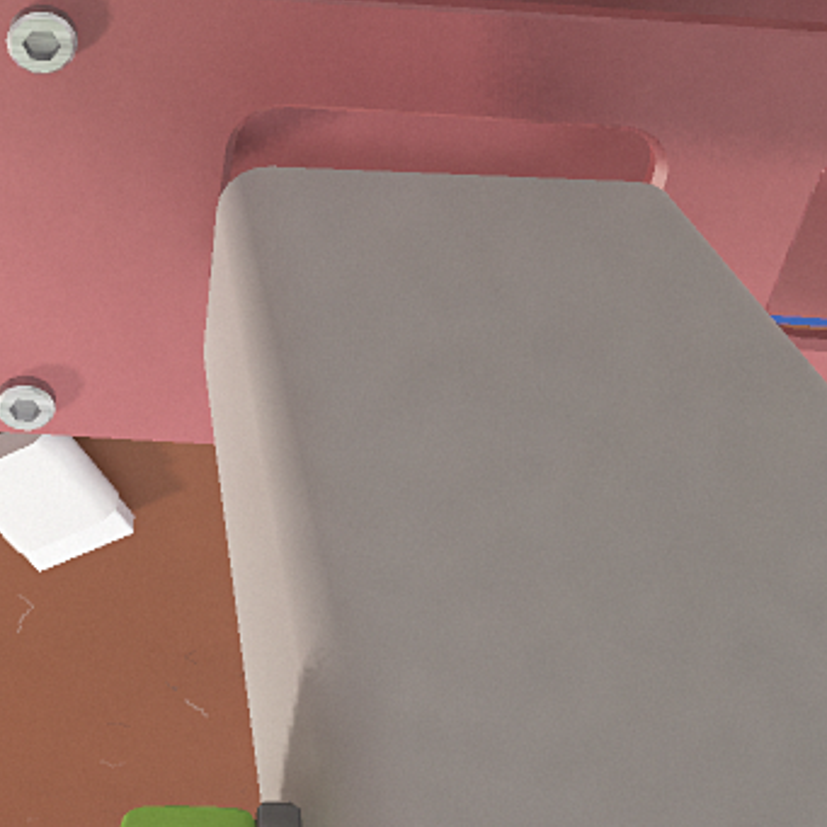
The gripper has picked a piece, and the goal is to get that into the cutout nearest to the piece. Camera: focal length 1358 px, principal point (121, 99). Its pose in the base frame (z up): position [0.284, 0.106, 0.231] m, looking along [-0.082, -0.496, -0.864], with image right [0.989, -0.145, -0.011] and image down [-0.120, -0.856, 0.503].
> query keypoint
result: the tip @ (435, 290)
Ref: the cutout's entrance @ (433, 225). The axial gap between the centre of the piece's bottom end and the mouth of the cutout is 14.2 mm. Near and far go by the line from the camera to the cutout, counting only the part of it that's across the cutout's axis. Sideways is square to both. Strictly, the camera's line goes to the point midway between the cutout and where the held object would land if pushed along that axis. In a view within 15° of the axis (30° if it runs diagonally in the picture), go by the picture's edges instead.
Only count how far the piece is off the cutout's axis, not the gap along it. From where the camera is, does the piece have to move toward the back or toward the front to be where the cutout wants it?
back
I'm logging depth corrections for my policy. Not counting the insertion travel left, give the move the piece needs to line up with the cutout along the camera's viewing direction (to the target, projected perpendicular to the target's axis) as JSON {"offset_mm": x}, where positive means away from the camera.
{"offset_mm": 3.8}
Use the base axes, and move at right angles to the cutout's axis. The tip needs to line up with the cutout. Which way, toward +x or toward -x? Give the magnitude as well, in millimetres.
+x, 2.3 mm
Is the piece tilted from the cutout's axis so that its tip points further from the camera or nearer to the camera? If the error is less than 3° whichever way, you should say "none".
Further
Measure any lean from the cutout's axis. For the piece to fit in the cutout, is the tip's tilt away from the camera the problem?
Yes
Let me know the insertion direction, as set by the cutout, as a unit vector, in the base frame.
[0.00, 0.00, -1.00]
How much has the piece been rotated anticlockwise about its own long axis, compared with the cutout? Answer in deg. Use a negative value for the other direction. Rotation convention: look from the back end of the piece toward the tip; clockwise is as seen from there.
1
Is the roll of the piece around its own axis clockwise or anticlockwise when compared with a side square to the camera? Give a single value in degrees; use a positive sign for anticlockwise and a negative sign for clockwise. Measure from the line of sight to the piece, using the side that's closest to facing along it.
-28
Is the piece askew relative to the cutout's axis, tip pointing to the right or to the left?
Left
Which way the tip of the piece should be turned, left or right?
It should be turned to the right.
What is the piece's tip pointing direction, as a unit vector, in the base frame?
[-0.05, -0.12, -0.99]
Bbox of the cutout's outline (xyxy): [214, 108, 670, 331]
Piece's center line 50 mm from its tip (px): (645, 767)
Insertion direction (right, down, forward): [0.01, -0.50, 0.86]
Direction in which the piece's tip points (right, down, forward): [-0.02, -0.39, 0.92]
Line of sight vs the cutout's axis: 37°
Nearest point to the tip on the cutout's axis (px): (462, 317)
